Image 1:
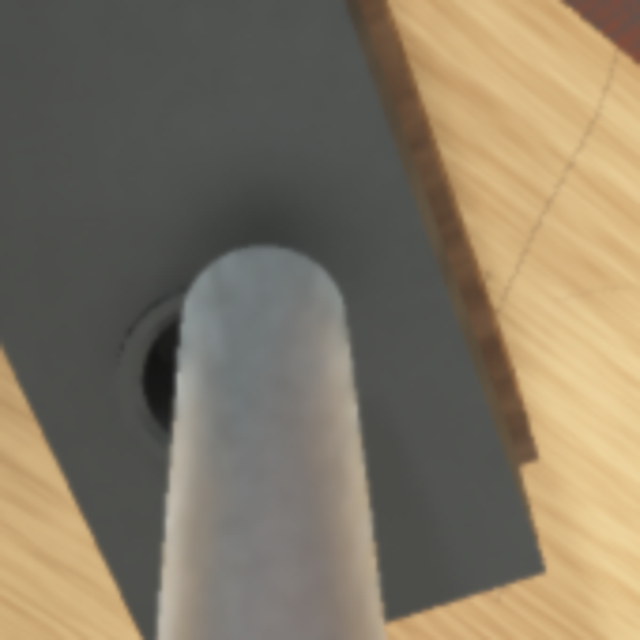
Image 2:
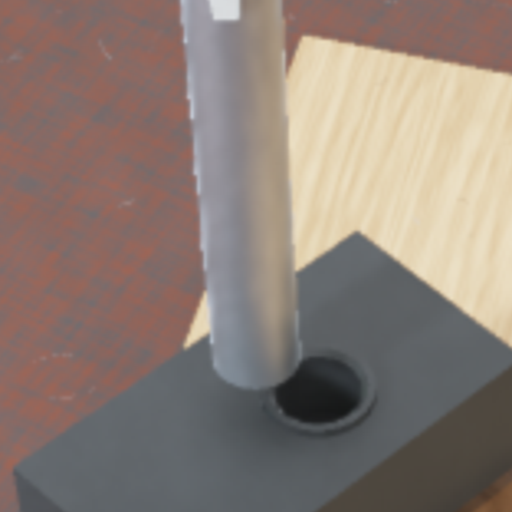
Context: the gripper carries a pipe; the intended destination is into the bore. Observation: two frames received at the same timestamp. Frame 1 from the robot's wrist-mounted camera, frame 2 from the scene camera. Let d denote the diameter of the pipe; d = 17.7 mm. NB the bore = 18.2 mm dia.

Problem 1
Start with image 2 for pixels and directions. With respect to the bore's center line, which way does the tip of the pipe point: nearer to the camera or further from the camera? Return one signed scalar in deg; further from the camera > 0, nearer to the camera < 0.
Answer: -1
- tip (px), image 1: (263, 324)
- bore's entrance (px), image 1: (220, 386)
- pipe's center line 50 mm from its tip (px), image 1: (269, 553)
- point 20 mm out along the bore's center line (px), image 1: (215, 464)
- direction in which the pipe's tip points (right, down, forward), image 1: [-0.02, -0.48, 0.88]
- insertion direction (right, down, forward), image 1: [0.00, -0.48, 0.88]
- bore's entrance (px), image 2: (317, 385)
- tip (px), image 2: (256, 356)
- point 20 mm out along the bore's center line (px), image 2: (314, 317)
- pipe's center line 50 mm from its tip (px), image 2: (243, 170)
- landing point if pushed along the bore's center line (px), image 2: (258, 384)
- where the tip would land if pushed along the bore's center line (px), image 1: (264, 295)
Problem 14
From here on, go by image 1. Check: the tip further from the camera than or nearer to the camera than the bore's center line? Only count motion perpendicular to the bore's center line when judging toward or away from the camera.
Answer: nearer
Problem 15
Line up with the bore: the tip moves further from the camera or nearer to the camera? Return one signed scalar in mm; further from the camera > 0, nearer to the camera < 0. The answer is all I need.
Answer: +11.3
